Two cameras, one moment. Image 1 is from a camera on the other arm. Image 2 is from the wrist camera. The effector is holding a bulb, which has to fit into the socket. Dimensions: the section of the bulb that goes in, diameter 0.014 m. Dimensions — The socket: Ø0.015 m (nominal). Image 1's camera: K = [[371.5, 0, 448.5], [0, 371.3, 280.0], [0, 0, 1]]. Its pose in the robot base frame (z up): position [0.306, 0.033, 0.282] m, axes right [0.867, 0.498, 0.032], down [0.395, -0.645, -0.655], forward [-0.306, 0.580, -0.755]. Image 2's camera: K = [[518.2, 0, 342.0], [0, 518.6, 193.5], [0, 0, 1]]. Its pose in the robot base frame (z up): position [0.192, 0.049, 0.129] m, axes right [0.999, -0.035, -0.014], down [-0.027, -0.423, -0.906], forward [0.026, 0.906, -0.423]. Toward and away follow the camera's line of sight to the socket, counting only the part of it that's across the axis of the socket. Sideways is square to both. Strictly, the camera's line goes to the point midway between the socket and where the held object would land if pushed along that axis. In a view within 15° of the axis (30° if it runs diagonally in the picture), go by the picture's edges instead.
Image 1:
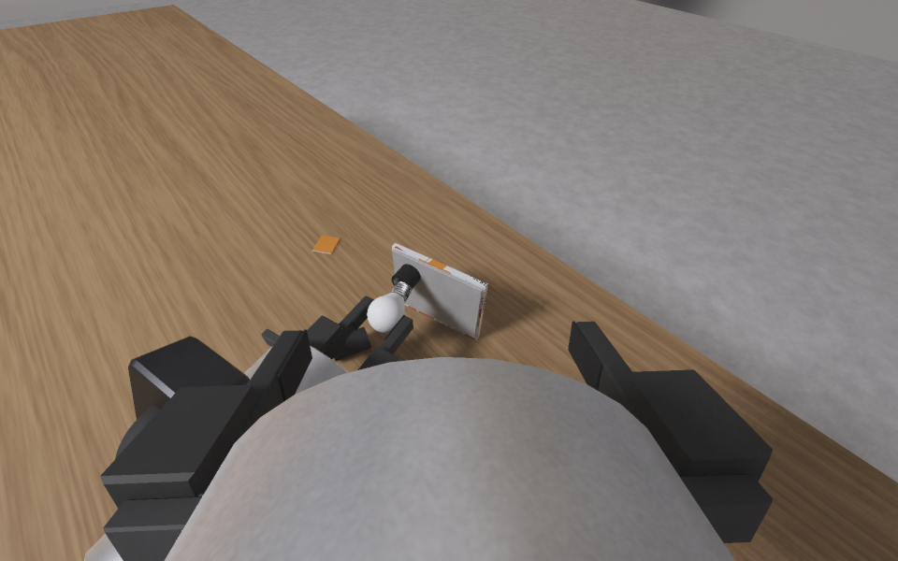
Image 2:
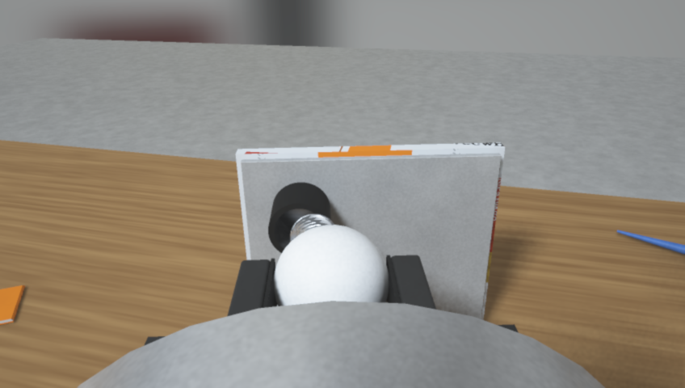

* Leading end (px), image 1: [404, 288]
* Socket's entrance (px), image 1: [400, 284]
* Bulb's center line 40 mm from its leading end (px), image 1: [380, 323]
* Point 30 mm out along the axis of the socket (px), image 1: [377, 310]
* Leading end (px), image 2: [313, 234]
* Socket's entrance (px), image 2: [299, 231]
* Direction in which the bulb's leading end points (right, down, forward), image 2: [-0.20, -0.29, 0.94]
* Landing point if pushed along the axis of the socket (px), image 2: [313, 232]
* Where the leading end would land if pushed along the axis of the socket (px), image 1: [405, 286]

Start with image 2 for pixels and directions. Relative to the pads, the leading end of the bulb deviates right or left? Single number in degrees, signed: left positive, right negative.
9

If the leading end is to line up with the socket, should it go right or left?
Left

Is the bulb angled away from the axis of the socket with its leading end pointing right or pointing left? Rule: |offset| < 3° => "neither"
Left

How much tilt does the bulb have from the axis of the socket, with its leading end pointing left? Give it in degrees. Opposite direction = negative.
9

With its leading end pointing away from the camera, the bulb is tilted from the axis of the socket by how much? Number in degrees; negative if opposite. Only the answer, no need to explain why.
8

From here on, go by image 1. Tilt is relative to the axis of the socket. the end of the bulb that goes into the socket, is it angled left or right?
left
